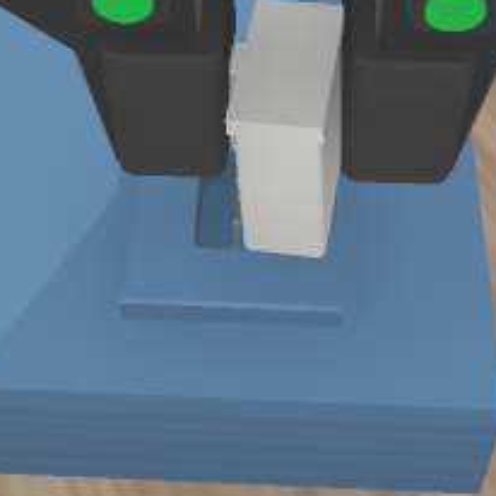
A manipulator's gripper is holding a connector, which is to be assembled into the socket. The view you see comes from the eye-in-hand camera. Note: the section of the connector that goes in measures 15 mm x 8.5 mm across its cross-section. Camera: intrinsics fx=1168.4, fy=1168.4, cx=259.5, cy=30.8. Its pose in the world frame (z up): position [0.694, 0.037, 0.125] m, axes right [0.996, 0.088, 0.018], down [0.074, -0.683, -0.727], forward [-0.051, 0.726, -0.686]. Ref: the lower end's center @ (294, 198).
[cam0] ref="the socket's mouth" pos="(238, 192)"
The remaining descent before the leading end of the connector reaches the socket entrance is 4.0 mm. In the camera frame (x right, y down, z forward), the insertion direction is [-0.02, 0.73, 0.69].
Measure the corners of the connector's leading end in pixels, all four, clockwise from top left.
(267, 141), (342, 149), (324, 260), (243, 250)
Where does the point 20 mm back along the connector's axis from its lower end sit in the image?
(288, 67)
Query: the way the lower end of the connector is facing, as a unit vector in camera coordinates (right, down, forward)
[0.05, 0.72, 0.69]
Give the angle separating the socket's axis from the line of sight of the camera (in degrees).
39°
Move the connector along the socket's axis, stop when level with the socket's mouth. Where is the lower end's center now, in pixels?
(293, 220)
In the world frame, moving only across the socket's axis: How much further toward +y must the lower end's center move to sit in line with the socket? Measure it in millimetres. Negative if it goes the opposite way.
3
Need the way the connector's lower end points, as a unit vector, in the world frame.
[0.07, 0.01, -1.00]
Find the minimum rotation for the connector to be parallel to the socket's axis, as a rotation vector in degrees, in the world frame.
[-1, 4, 0]
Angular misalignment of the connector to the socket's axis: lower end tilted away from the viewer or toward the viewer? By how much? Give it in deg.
0°
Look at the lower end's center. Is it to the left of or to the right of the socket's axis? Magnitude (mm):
right, 6 mm
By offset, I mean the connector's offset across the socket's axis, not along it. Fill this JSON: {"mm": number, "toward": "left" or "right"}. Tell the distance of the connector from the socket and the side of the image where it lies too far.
{"mm": 6, "toward": "right"}
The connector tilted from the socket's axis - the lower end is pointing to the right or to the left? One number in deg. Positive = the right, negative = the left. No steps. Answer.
4
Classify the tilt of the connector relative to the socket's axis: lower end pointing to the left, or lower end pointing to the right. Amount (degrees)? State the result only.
right, 4°
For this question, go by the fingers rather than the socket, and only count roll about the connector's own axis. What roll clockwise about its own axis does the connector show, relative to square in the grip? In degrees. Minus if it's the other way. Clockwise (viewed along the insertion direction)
8
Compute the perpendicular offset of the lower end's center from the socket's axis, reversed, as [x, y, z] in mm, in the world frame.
[-6.5, 3.3, 0.0]
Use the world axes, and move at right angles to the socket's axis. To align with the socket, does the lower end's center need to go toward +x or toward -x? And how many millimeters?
-x, 6 mm
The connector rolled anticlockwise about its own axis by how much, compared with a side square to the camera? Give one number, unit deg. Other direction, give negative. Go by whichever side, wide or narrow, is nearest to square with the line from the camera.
-11
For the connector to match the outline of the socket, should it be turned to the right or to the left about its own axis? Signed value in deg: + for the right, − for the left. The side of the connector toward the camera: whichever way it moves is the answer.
8
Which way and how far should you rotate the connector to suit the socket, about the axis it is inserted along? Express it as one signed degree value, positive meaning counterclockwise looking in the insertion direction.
+8°
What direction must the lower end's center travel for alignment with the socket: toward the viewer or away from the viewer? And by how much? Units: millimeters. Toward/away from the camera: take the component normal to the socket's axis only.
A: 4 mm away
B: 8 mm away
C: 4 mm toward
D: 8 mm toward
A
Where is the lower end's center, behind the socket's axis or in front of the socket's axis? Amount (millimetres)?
in front, 4 mm
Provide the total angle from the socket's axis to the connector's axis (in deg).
4°
